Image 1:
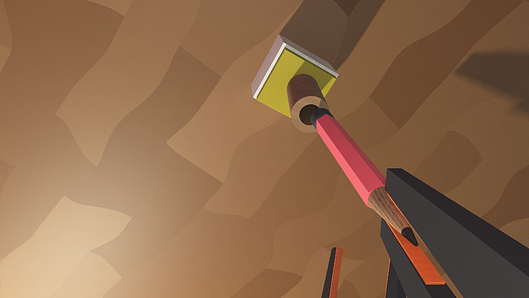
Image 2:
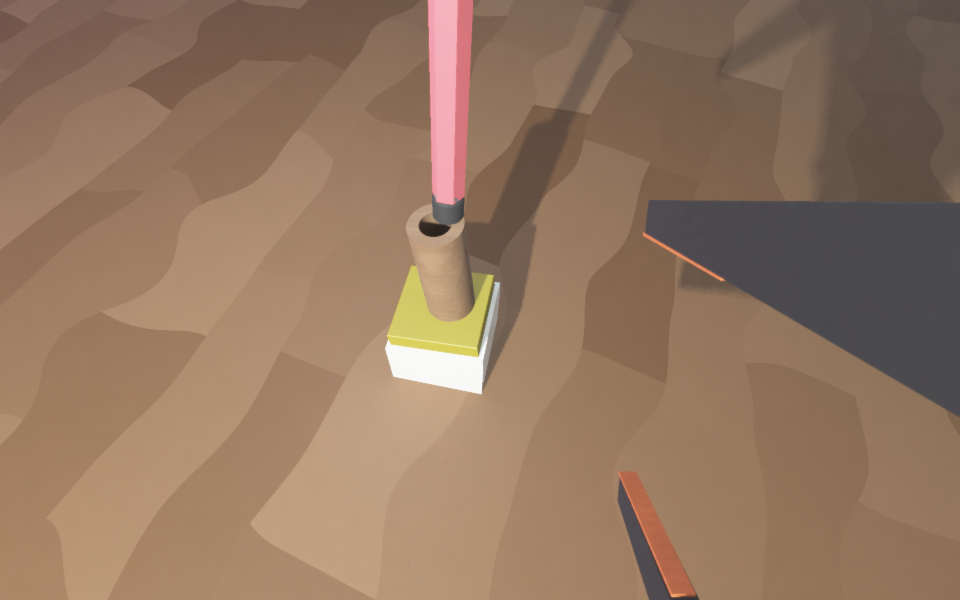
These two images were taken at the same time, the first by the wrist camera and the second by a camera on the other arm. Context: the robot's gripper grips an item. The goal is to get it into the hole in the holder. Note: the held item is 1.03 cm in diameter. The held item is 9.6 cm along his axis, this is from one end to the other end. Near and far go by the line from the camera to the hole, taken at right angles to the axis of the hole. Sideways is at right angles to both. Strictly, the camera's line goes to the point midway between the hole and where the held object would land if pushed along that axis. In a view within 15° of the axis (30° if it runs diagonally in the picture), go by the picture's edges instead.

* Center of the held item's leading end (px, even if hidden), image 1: (320, 117)
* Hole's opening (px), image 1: (310, 114)
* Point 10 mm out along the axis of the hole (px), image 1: (312, 122)
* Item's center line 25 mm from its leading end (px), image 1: (335, 137)
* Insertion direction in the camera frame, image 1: [0.00, -0.43, 0.90]
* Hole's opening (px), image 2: (435, 224)
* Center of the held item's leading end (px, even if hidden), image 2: (448, 216)
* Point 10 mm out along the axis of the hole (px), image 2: (430, 202)
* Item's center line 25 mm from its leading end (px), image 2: (448, 153)
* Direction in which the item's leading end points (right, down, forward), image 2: [-0.05, 0.60, 0.80]
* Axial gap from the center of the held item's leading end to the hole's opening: 2.4 mm
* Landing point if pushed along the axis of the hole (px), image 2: (449, 221)
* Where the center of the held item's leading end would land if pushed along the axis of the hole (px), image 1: (319, 115)
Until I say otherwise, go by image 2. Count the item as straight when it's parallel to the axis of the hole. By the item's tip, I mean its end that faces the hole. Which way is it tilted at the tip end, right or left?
left
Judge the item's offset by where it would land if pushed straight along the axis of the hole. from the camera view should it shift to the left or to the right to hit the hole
to the left
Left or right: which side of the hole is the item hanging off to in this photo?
right
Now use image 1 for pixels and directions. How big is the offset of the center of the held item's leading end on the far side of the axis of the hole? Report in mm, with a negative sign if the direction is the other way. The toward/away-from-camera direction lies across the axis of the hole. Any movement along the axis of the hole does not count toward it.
2.0
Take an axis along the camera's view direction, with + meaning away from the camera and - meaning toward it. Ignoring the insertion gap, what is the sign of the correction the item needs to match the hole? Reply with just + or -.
-
